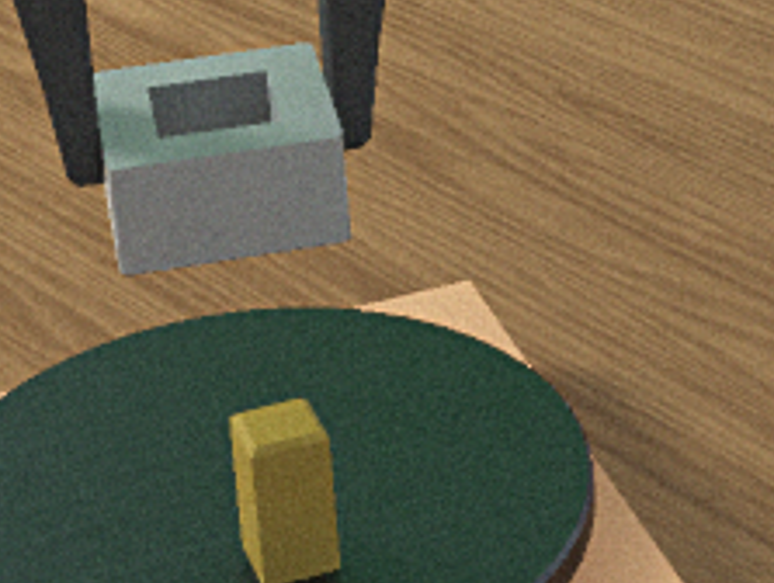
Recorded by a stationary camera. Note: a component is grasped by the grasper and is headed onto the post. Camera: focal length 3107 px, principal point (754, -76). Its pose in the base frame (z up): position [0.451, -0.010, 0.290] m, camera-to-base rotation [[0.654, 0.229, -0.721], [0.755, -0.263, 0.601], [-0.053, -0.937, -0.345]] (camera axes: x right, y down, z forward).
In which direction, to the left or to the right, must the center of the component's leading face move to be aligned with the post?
right
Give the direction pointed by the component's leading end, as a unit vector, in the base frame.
[-0.05, 0.02, -1.00]
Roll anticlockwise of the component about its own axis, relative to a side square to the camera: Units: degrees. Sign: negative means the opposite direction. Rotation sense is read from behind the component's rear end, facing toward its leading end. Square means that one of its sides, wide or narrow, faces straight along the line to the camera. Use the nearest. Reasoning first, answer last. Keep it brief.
Across its leading end, its midline runs from (111, 224) to (336, 190)
Square to the camera, that would run from (110, 221) to (337, 193)
So it's rolled about 3° anticlockwise
Answer: 3
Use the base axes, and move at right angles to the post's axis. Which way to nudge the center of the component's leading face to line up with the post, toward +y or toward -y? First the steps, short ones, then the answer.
Move to the right ≈ 5.2 mm, along [0.50, 0.87, -0.02]
Move away from the viewer ≈ -22.4 mm, along [-0.86, 0.50, 0.09]
y: 5.2 × 0.87 + -22.4 × 0.5 = -6.7 mm
Answer: -y
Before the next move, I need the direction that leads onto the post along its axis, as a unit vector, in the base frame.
[-0.09, 0.03, -1.00]
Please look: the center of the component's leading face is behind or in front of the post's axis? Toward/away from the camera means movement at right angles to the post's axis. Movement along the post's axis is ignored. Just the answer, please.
behind
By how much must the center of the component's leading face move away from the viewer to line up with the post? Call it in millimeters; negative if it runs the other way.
-22.4
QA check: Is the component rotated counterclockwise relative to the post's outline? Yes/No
No
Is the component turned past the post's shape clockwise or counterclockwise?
clockwise
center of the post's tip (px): (278, 422)
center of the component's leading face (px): (224, 207)
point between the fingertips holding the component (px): (218, 151)
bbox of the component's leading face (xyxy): [102, 142, 353, 278]
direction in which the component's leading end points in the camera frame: [0.03, 0.92, 0.39]
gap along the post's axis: 27.8 mm
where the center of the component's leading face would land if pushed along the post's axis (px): (239, 351)
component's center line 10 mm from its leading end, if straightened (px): (219, 154)
